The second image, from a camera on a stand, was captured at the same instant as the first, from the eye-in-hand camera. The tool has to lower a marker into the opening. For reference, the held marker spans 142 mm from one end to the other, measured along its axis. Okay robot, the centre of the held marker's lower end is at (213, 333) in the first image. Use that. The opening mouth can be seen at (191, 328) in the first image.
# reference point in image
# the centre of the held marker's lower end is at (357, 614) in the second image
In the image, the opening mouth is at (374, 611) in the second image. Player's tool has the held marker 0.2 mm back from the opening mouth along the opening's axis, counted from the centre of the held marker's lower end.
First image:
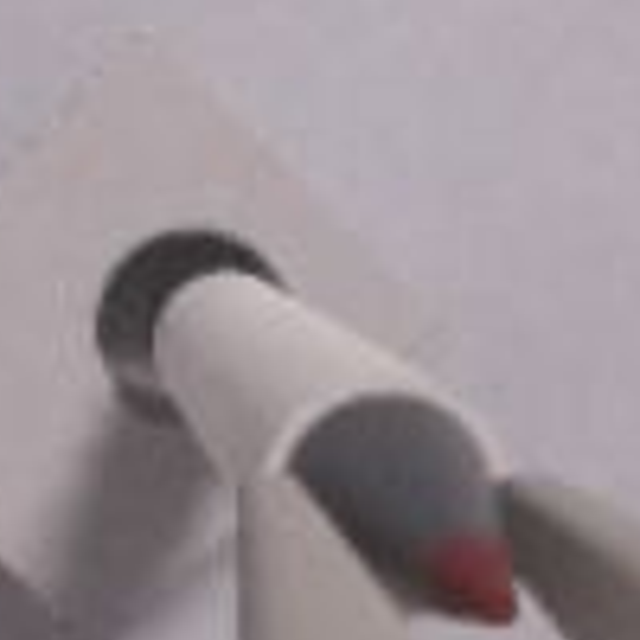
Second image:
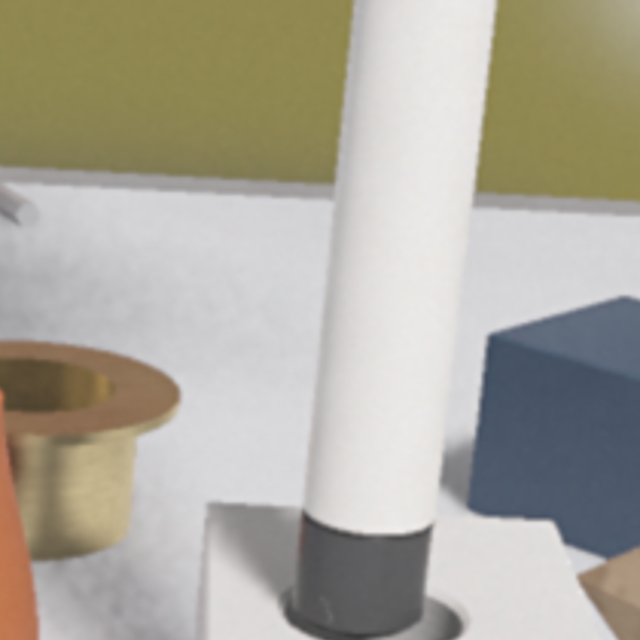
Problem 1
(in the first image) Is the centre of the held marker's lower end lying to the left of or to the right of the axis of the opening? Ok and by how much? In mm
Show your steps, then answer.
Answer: Leading end at (213, 333), opening at (191, 328)
Gap along the axis ≈ 0.2 mm
Pushed straight in, it lands at (213, 333)
Its miss has a component of 22.1 px right
Scale that way ≈ 8.3 px/mm
Offset = 22.1 / 8.3 = 2.7 mm
=> right, 2.7 mm

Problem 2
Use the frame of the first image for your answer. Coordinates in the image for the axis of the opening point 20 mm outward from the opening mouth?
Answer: (208, 347)

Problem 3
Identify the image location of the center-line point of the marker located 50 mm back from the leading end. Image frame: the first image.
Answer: (267, 386)

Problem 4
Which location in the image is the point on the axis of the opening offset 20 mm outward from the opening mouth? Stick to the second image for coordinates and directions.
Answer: (390, 463)

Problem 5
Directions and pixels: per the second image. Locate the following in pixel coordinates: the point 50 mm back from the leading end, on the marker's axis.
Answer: (399, 232)

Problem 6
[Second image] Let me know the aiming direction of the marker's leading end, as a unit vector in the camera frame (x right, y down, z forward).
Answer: [-0.12, 0.97, 0.20]

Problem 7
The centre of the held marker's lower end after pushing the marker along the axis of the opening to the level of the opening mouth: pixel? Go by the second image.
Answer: (356, 615)
